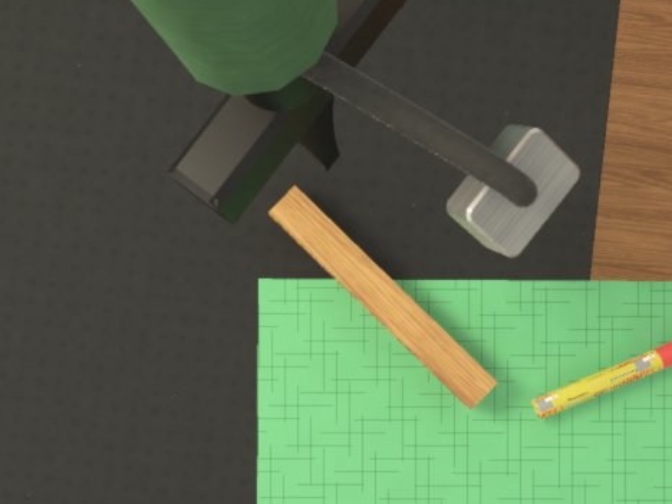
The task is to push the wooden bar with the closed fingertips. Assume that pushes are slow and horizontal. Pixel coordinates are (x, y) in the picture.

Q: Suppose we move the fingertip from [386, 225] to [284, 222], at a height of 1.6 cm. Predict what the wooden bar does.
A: It slides, and turns counterclockwise by about 15° (seen from above).
